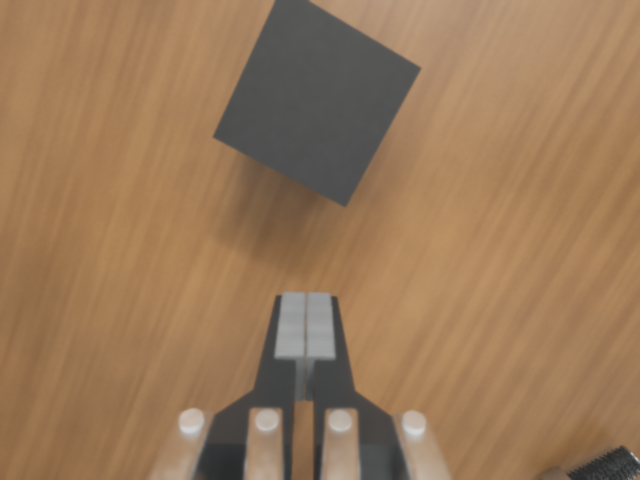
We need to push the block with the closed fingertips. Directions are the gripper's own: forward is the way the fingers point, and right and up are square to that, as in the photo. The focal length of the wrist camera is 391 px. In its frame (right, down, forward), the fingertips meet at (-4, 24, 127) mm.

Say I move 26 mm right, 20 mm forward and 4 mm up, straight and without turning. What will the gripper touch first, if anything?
Nothing
